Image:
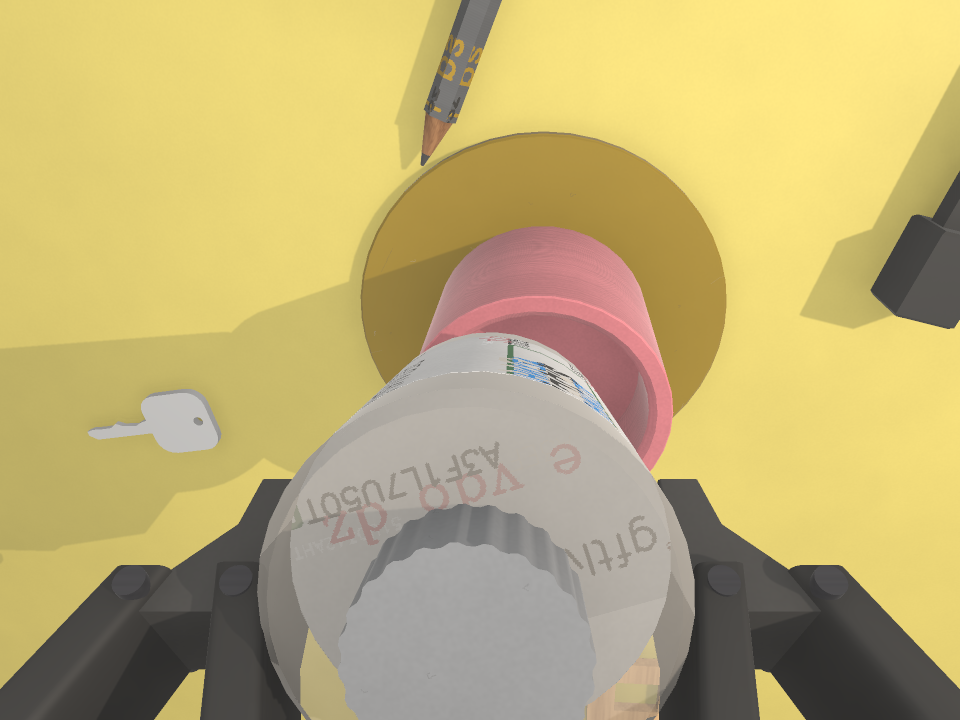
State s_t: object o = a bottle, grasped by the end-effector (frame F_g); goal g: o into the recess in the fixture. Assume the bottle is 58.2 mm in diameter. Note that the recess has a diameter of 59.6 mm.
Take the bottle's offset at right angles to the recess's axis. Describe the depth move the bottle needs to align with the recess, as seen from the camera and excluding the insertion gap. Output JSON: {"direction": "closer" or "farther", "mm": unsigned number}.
{"direction": "farther", "mm": 2.8}

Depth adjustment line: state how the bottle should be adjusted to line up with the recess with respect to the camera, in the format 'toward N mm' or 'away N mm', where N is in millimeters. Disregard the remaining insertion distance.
away 2.8 mm

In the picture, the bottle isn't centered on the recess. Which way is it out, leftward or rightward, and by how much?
Leftward, 11.2 mm

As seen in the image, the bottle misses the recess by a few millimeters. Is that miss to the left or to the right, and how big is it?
To the left, 11.2 mm

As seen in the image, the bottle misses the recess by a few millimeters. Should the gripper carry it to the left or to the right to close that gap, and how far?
To the right, 11.2 mm

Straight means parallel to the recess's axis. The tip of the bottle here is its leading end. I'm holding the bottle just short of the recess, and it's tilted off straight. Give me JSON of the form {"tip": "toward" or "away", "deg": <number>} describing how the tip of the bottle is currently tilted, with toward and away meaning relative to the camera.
{"tip": "away", "deg": 21}
